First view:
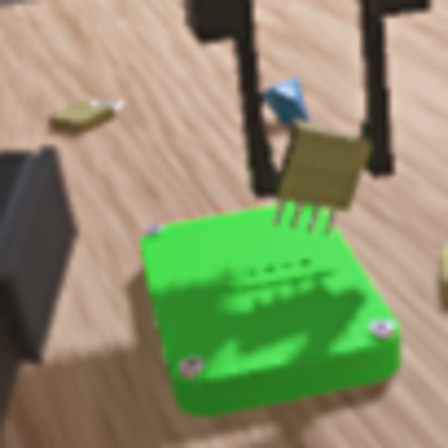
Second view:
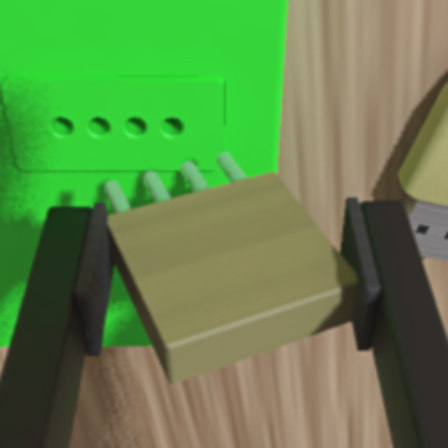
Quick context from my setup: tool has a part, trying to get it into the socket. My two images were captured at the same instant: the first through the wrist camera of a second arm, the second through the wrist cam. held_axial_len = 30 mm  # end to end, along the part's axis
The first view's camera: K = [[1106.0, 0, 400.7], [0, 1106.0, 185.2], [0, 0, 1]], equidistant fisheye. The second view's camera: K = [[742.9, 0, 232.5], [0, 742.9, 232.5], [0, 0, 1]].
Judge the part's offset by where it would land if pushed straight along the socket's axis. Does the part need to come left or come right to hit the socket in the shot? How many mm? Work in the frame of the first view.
Left, 7.5 mm
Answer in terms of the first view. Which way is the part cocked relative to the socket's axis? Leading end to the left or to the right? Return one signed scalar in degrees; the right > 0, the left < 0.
-22
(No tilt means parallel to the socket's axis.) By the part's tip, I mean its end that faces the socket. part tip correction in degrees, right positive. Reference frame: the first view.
22
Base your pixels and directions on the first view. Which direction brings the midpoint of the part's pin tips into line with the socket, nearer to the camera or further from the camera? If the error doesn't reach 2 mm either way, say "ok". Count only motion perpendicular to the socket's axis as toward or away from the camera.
ok
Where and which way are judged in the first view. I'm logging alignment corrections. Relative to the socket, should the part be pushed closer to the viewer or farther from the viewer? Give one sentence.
It should be pushed closer to the viewer.
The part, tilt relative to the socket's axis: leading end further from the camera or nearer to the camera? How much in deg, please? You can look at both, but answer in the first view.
3° nearer
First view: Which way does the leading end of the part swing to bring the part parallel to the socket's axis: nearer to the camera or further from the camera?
further
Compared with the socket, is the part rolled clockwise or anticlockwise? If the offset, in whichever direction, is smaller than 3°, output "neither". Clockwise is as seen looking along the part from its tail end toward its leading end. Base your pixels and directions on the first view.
neither
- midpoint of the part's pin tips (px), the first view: (301, 229)
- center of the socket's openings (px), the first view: (278, 267)
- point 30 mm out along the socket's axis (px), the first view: (267, 169)
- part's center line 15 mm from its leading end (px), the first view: (317, 180)
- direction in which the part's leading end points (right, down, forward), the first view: [-0.32, 0.91, 0.28]
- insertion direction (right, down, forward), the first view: [0.05, 0.92, 0.40]
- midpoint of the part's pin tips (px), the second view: (168, 172)
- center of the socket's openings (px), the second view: (117, 127)
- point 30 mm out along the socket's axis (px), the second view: (89, 276)
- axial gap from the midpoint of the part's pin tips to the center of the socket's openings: 10.5 mm
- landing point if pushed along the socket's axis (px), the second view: (172, 129)
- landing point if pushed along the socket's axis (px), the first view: (304, 263)
